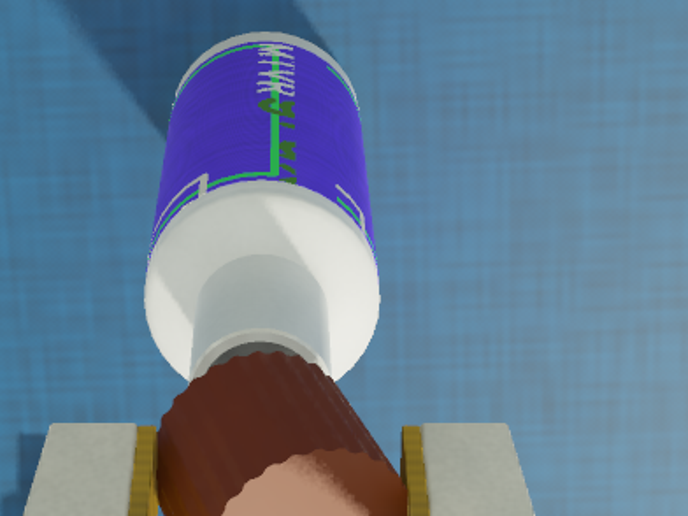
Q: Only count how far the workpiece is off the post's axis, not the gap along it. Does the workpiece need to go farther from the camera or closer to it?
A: Closer to the camera, by 0.9 mm.
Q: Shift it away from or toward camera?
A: Toward
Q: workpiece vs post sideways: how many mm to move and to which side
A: 0.9 mm, right
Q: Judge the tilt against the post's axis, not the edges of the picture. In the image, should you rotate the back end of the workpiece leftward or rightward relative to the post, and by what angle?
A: Leftward, 19°
